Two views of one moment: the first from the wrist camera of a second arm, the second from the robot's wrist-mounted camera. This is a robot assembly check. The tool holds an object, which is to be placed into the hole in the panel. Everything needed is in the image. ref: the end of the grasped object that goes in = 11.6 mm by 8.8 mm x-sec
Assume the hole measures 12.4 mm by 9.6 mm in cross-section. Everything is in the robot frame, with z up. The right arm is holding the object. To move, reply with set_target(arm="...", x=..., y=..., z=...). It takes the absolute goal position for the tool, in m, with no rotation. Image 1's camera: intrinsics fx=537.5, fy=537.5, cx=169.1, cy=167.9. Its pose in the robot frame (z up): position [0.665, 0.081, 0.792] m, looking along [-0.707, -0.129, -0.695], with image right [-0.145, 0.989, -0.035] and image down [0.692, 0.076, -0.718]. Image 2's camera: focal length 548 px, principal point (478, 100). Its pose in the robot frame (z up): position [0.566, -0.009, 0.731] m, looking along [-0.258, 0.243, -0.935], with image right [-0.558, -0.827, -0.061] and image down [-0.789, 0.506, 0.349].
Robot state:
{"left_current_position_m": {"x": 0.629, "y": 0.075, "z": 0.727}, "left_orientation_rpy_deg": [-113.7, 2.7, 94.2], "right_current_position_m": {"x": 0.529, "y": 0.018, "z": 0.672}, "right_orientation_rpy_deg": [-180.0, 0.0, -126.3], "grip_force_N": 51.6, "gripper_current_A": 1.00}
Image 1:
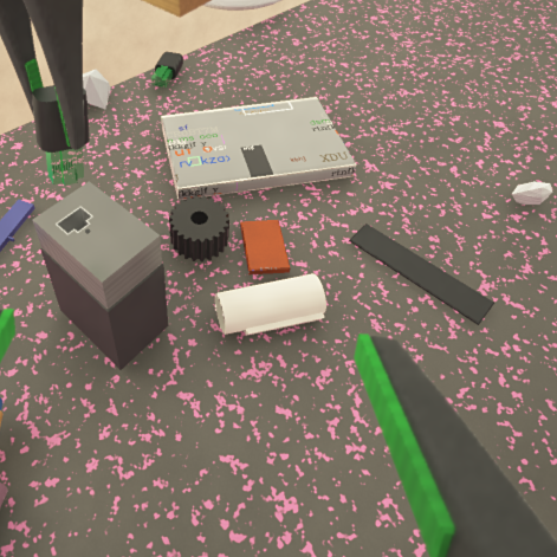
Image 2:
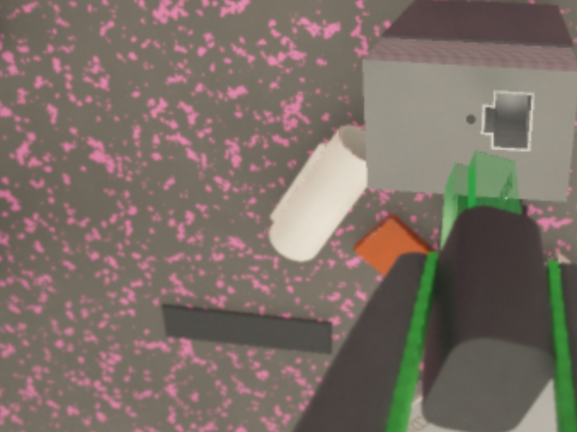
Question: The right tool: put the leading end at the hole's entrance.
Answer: set_target(arm="right", x=0.525, y=0.015, z=0.642)

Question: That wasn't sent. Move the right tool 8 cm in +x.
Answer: set_target(arm="right", x=0.609, y=0.018, z=0.672)
